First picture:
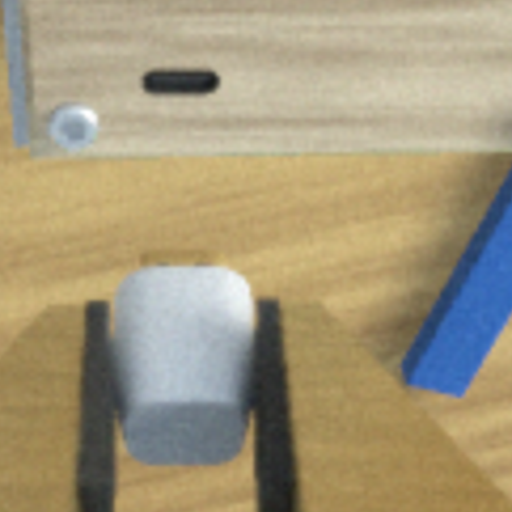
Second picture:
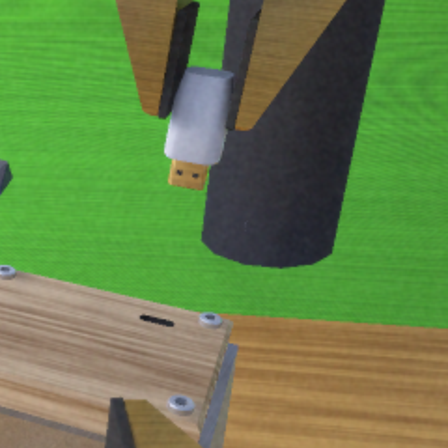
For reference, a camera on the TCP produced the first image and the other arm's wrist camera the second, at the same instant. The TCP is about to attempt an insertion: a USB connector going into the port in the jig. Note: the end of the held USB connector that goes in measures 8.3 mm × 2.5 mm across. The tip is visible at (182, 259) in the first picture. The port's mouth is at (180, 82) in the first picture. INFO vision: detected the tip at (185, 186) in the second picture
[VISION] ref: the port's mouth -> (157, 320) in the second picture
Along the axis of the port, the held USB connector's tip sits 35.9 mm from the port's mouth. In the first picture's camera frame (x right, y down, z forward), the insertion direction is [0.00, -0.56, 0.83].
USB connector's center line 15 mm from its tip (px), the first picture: (183, 355)
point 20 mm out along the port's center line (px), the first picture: (181, 173)
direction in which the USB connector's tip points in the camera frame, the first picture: [0.01, -0.56, 0.83]
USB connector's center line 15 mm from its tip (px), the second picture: (199, 121)
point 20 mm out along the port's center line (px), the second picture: (172, 248)
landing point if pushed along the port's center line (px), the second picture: (157, 320)
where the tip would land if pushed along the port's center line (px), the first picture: (180, 81)
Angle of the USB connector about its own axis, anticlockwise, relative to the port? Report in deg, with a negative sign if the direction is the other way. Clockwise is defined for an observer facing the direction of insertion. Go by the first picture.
0
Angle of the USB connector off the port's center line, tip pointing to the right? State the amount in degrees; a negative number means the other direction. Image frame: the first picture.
0
